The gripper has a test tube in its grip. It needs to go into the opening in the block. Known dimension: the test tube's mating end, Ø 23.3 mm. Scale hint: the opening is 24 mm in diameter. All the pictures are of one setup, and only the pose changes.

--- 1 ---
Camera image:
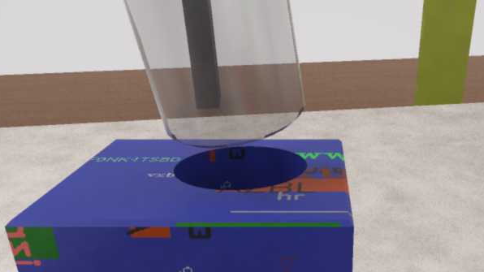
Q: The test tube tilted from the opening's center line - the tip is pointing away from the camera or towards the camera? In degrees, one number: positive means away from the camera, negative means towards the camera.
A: 8
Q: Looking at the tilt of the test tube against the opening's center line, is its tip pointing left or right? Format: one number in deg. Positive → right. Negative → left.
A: 9
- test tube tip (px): (237, 118)
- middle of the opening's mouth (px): (241, 165)
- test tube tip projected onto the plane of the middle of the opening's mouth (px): (240, 172)

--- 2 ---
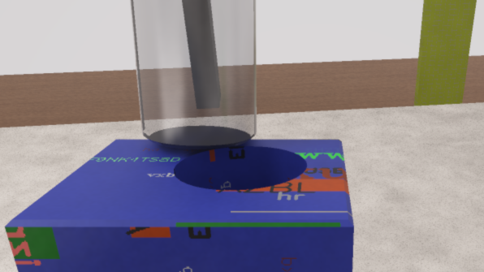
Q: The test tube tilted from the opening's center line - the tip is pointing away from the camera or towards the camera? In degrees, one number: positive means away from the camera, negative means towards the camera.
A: -2
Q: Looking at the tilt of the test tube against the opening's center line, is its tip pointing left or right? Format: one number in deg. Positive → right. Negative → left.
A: -3
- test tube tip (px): (200, 136)
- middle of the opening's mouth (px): (241, 165)
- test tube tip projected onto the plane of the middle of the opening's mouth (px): (201, 140)

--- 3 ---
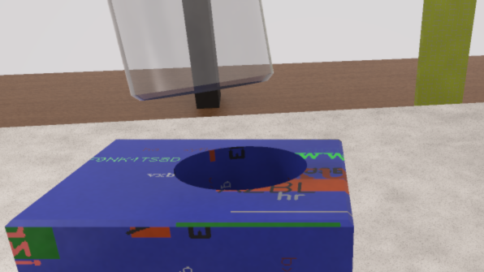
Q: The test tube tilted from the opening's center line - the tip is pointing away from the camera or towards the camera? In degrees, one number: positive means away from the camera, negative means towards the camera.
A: -9
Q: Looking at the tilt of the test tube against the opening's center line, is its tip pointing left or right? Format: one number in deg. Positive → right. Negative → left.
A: 7
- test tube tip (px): (205, 90)
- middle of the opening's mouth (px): (241, 165)
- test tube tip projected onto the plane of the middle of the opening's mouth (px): (213, 170)

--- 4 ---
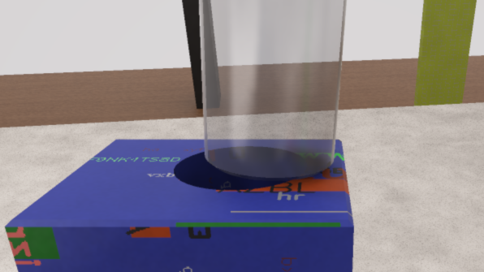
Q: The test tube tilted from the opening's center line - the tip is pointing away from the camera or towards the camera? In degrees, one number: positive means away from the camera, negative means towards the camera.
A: 1
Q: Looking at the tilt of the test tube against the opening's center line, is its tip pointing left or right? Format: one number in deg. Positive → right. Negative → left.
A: -4
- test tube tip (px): (270, 159)
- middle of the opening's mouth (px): (241, 165)
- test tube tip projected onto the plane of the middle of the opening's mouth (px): (270, 164)

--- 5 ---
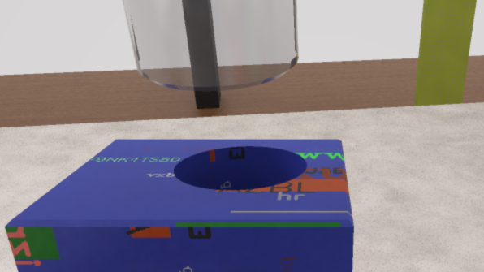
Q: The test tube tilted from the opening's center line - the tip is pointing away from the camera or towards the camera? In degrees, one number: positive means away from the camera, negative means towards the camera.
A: 9
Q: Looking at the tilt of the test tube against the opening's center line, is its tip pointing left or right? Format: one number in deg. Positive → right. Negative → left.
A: 2
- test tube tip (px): (220, 65)
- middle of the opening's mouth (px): (241, 165)
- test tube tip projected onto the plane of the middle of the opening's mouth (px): (230, 185)

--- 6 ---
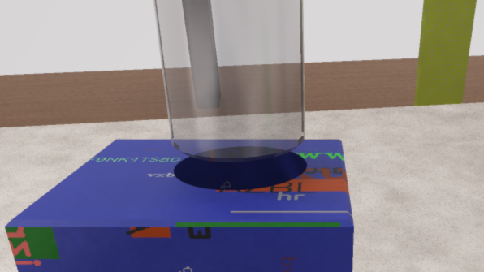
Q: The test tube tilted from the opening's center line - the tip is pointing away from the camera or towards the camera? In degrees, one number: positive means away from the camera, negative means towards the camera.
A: 0
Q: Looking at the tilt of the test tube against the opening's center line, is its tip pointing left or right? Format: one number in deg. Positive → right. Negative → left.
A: 0
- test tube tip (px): (239, 142)
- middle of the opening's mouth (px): (241, 165)
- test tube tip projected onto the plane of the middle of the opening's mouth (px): (241, 165)

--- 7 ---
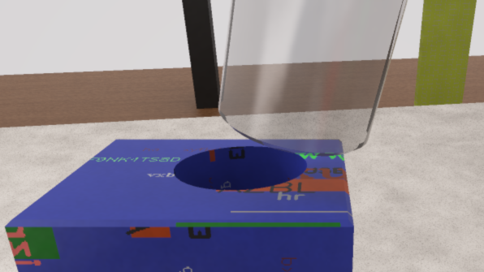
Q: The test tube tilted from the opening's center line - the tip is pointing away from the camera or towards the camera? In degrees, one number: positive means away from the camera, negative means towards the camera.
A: 7
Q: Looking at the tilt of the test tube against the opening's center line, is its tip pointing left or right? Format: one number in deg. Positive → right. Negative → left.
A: -12
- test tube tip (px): (293, 126)
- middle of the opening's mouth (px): (241, 165)
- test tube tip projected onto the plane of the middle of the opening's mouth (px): (295, 186)

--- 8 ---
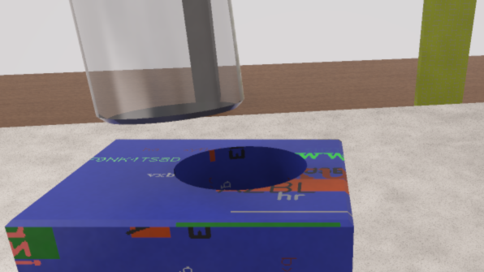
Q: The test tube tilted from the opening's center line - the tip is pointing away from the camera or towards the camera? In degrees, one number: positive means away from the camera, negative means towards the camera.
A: -5
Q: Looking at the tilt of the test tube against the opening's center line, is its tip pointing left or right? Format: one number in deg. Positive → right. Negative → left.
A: 3
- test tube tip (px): (173, 112)
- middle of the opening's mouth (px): (241, 165)
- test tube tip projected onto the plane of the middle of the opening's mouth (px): (181, 175)
